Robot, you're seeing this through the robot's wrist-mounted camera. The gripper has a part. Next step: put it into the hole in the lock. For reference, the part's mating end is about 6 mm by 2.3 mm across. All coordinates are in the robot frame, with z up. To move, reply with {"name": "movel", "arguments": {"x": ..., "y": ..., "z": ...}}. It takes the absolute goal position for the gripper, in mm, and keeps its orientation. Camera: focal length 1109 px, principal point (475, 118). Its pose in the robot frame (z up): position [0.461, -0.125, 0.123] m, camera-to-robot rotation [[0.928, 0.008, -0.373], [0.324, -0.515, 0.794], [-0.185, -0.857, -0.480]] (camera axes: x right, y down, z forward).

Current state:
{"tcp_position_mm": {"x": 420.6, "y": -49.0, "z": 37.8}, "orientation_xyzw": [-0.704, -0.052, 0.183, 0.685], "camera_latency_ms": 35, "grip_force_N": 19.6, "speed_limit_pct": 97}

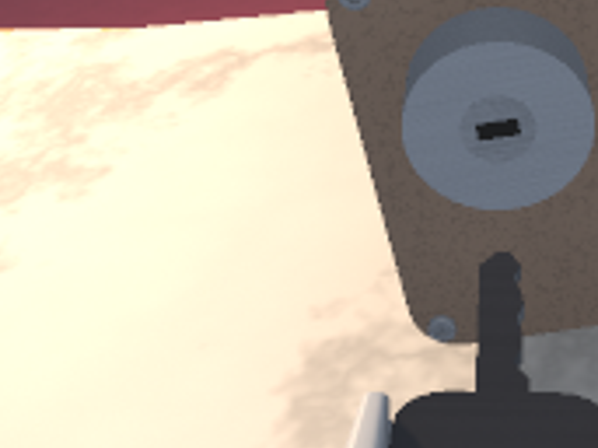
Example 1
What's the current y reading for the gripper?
-49.0

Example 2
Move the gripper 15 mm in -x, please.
{"name": "movel", "arguments": {"x": 405.6, "y": -49.0, "z": 37.8}}

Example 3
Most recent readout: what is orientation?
[-0.704, -0.052, 0.183, 0.685]

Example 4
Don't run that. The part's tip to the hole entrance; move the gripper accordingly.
{"name": "movel", "arguments": {"x": 410.0, "y": -18.2, "z": 38.8}}
